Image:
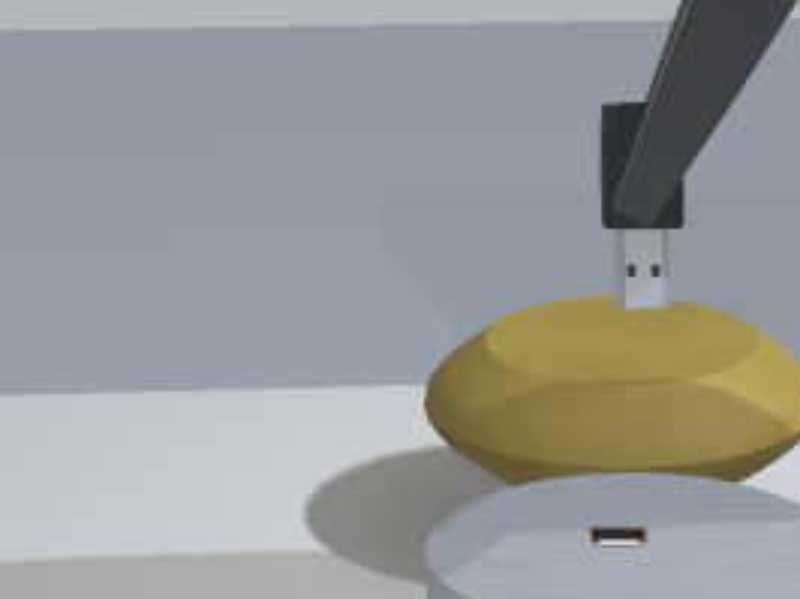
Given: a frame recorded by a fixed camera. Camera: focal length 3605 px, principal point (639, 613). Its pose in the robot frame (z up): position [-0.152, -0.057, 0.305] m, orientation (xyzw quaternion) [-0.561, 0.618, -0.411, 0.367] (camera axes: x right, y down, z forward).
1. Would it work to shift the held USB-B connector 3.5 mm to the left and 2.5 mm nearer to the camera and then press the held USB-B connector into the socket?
Not yet. Tilt the held USB-B connector's upper end 14.7° nearer to the camera, pivoting on its tip. Then make that move, and slide it straight in.
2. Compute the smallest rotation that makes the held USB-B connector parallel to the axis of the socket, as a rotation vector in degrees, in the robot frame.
[0, -15, 0]
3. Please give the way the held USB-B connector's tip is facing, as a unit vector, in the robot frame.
[-0.26, 0.01, -0.97]
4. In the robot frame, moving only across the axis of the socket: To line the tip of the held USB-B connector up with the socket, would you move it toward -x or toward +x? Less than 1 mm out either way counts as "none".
-x
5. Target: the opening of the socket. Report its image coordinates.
(618, 537)
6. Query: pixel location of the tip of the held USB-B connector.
(643, 307)
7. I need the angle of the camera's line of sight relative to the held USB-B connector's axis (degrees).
86.5
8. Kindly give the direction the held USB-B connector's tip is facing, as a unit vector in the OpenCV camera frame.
[0.01, 0.99, 0.14]
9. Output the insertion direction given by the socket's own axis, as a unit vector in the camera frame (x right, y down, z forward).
[-0.01, 0.92, 0.39]
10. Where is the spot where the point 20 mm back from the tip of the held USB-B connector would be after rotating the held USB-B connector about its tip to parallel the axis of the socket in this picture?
(644, 178)
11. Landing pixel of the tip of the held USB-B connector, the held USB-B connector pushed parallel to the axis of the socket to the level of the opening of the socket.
(641, 531)
